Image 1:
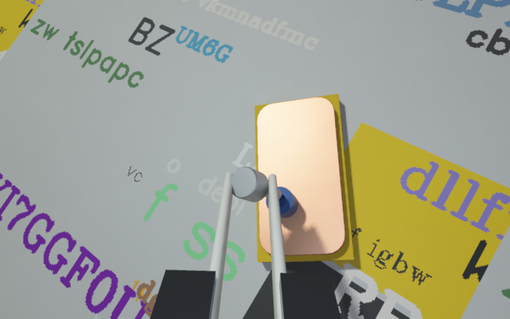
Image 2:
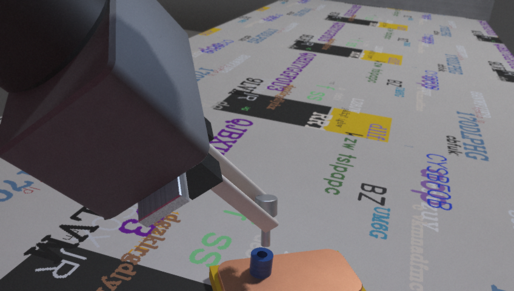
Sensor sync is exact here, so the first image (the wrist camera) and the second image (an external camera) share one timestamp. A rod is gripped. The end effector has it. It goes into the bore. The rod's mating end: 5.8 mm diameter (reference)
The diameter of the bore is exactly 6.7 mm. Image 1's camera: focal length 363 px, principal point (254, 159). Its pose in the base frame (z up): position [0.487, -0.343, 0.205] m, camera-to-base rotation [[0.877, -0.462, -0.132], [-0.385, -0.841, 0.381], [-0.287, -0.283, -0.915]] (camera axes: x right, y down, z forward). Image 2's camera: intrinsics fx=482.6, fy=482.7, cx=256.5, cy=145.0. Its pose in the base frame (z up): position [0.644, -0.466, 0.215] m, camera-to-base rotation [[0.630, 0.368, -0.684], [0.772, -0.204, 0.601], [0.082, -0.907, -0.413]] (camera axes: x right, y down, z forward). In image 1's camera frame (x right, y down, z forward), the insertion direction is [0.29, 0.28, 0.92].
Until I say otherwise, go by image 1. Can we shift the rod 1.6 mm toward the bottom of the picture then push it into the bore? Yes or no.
No. Tilt the rod's back end 13.3 deg right, pivoting on its tip. Then make that move, and slide it straight in.
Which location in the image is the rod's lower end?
(276, 194)
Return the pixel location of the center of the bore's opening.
(279, 200)
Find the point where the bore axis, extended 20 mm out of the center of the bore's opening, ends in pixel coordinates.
(269, 192)
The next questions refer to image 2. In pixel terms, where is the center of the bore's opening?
(262, 254)
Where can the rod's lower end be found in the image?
(265, 245)
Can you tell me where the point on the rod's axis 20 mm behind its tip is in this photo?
(266, 214)
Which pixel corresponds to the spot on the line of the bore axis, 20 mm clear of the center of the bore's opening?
(264, 227)
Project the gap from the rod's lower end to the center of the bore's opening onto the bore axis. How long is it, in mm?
6.7 mm
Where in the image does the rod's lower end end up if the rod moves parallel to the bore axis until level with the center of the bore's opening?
(264, 254)
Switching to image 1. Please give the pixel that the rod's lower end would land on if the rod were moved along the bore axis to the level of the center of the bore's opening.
(279, 197)
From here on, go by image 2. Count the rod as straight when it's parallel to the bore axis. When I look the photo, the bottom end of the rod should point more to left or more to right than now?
left
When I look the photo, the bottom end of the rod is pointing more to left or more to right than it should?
right
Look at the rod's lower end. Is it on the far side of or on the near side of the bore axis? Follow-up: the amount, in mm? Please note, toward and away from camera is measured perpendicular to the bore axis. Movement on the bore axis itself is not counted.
0.5 mm to the far side
